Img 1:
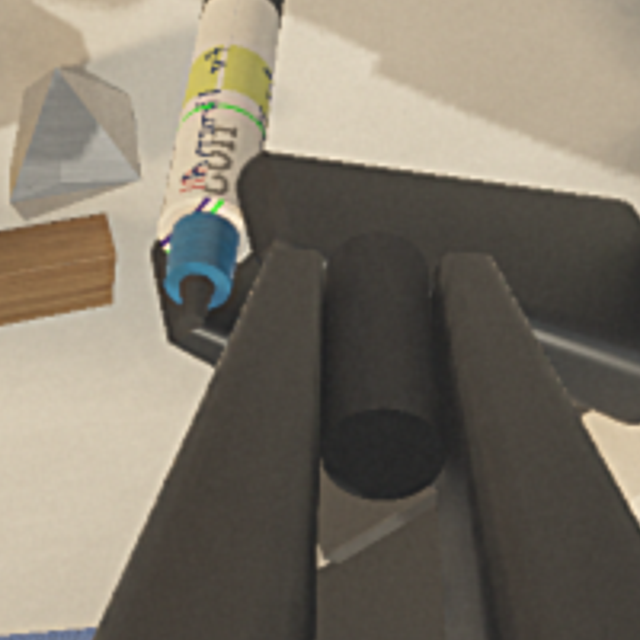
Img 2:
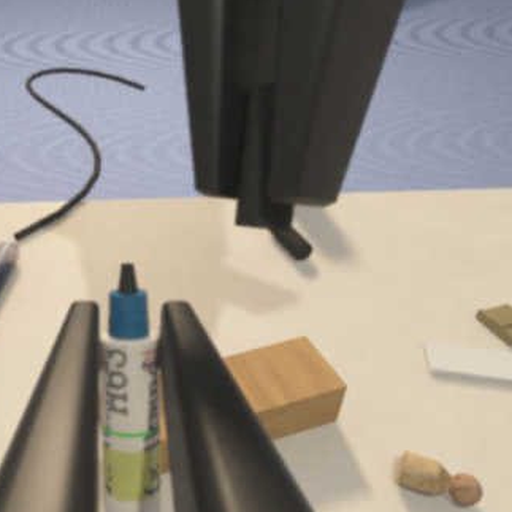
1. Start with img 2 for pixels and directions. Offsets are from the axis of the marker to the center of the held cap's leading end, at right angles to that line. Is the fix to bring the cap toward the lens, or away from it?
Away from the lens, 1.3 mm.

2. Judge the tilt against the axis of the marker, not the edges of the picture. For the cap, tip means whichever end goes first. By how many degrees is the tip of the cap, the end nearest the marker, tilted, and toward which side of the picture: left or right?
6° to the left

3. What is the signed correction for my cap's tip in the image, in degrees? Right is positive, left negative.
6°

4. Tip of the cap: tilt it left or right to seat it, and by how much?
Right by 6°

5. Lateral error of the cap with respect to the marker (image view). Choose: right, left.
Right

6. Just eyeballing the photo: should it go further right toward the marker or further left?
It should go further left.

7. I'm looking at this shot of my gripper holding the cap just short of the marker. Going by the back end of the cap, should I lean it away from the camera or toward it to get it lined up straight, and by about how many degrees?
Toward the camera, 6°
